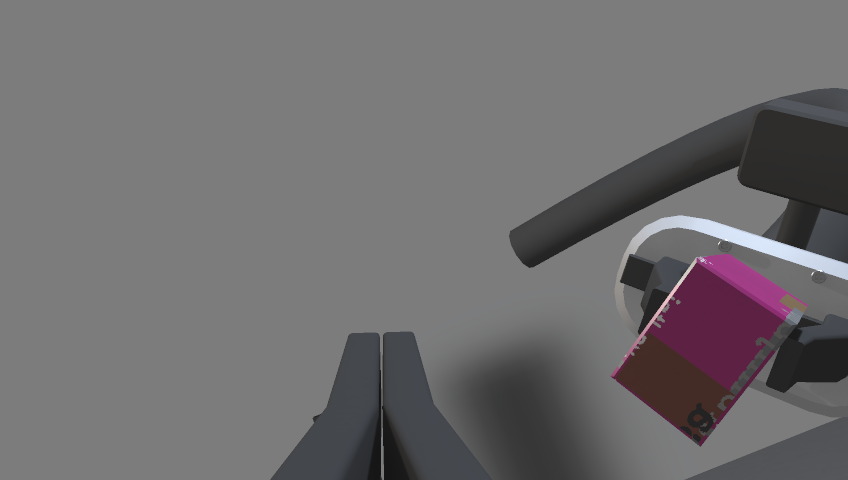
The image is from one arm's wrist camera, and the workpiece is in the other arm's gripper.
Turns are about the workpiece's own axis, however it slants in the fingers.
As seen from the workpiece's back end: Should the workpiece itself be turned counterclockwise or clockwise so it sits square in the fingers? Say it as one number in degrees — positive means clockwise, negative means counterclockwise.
15
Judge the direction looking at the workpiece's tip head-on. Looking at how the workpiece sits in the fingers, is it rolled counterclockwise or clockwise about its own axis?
Clockwise
